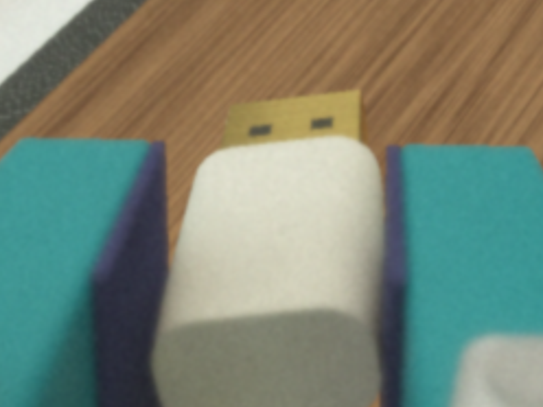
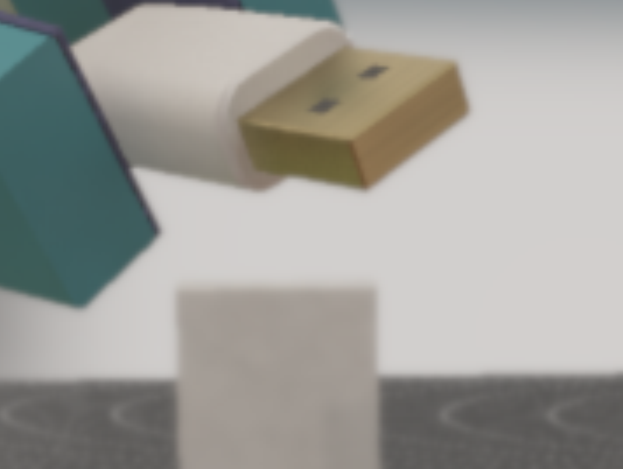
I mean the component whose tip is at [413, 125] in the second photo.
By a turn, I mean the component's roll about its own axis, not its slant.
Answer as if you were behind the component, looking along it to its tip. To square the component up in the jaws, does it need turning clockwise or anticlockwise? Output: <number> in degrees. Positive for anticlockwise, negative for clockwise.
-9
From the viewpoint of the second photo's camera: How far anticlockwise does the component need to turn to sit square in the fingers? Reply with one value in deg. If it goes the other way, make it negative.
9
